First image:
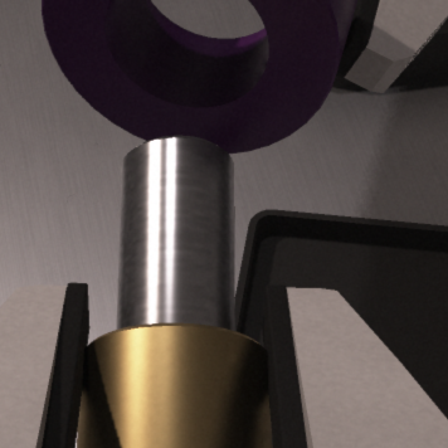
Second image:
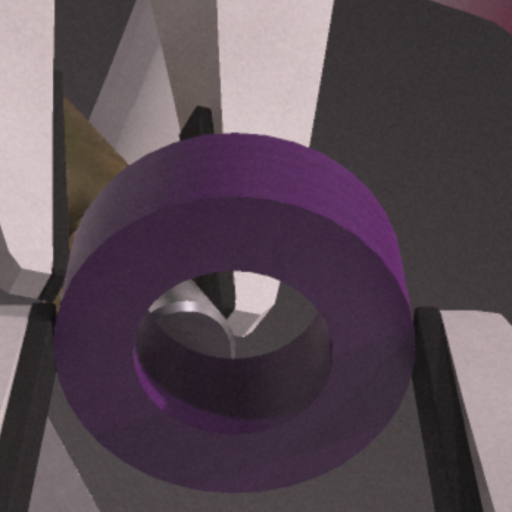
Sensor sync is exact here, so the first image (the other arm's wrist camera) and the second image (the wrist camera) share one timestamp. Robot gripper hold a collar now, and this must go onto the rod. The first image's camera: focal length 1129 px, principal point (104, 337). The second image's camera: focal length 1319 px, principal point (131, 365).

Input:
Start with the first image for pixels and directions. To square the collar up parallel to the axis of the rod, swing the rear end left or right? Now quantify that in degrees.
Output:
15 deg left
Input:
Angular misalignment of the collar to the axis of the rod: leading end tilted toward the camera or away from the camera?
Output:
toward
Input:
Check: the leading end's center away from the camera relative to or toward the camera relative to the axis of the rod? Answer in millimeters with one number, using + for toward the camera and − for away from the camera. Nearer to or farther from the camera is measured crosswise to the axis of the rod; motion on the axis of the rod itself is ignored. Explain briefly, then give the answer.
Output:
The first image: leading end at (185, 41), rod at (177, 161)
The second image: leading end at (233, 283), rod at (181, 359)
Let g be the gap along the axis, d the offset away from the first image's camera, and s the offset to the right in the first image
s ≈ 0.7 mm
In the first image it looks 13.2 mm out along the axis: 0.87 g - 0.5 d = 13.2
In the second image it looks -3.2 mm out along the axis: 0.49 g + 0.56 d - 0.66 s = -3.2
Solving: g = 8.2 mm, d = -12.1 mm
So: 12.1
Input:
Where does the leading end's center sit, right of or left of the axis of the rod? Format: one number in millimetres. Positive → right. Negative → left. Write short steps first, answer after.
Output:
Leading end at (185, 41), rod at (177, 161)
Gap along the axis ≈ 8.2 mm
Pushed straight on, it lands at (184, 104)
Its miss has a component of 5.9 px right
Scale that way ≈ 8.84 px/mm
Offset = 5.9 / 8.84 = 0.7 mm
So: 0.7
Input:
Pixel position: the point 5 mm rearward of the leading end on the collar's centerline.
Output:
(196, 13)
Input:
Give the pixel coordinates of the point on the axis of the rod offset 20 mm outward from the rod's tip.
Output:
(179, 20)
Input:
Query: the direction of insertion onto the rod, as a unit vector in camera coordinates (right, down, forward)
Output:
[-0.04, 0.93, -0.36]
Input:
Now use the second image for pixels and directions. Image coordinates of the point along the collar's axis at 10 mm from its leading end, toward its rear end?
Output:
(232, 338)
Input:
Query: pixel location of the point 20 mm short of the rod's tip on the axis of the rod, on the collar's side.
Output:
(240, 441)
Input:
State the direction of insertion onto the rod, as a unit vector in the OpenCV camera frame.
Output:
[-0.26, -0.41, 0.88]
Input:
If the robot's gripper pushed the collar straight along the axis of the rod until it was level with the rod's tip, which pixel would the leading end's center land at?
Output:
(209, 256)
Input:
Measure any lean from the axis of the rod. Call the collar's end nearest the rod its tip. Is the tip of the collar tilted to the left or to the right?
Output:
The tip is tilted to the right.
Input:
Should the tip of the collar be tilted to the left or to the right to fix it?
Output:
The tip should be tilted to the left.
